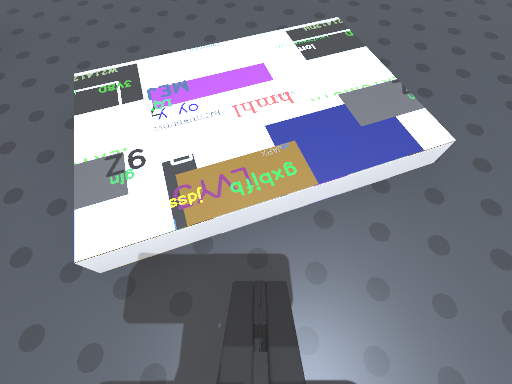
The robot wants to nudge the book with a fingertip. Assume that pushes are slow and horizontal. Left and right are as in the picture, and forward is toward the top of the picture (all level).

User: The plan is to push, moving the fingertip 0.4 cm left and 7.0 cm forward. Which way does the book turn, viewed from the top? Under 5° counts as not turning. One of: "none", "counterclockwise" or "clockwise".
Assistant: none
